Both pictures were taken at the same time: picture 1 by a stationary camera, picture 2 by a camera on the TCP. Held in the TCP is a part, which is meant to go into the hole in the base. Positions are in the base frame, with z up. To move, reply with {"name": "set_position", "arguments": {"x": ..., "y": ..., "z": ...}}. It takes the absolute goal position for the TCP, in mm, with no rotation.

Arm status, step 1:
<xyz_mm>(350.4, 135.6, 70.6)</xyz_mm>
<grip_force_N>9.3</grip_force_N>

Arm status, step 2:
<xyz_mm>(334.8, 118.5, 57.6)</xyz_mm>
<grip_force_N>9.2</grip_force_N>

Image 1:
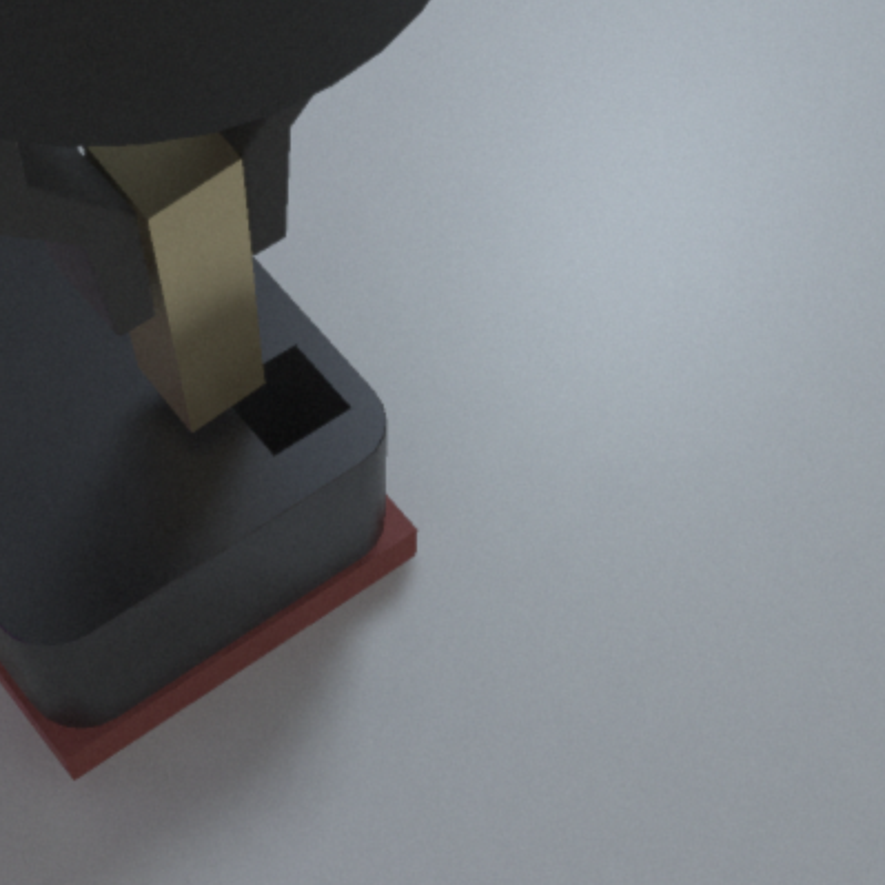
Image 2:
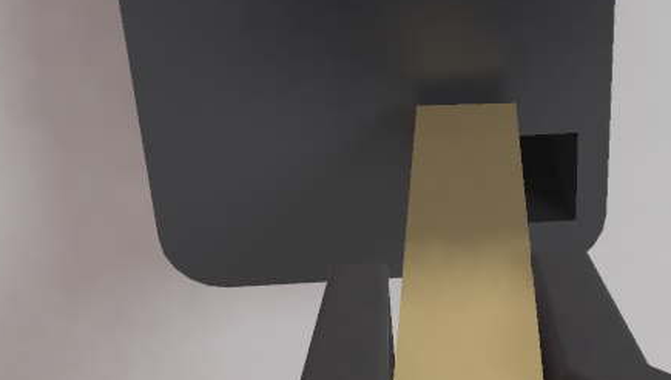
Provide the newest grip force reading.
9.2 N
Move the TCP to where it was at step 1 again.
{"name": "set_position", "arguments": {"x": 350.4, "y": 135.6, "z": 70.6}}
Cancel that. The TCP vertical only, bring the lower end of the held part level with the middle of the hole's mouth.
{"name": "set_position", "arguments": {"x": 334.8, "y": 118.5, "z": 52.8}}
